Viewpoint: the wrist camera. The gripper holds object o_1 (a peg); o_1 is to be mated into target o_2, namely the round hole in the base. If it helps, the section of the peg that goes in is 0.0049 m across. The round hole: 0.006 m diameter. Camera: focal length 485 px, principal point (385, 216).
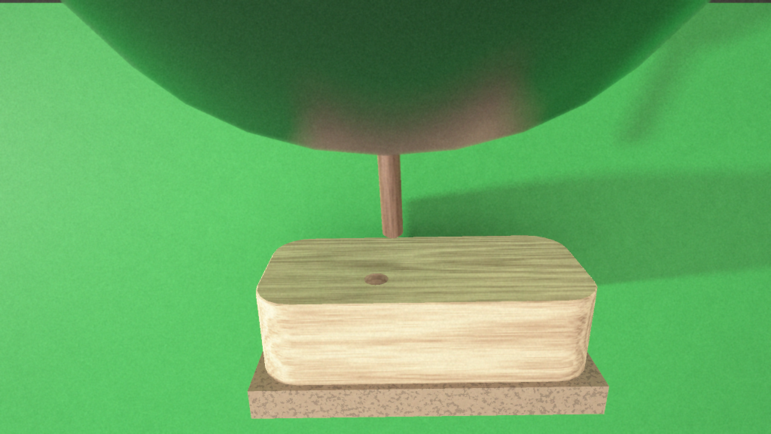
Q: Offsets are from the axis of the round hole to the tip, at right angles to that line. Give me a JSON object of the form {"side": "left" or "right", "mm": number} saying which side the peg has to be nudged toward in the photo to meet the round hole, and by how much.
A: {"side": "left", "mm": 4.3}
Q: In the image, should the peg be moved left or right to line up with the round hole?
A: Left
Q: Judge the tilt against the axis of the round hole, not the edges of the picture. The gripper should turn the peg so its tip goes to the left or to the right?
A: So the tip goes to the left.
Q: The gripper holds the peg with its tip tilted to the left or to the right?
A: The tip is tilted to the right.
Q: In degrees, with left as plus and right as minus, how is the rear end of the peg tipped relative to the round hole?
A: +2°
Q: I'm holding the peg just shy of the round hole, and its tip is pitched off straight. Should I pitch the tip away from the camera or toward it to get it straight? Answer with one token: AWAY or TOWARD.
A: TOWARD
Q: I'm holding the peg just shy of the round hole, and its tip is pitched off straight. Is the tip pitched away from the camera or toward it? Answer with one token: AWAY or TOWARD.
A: AWAY
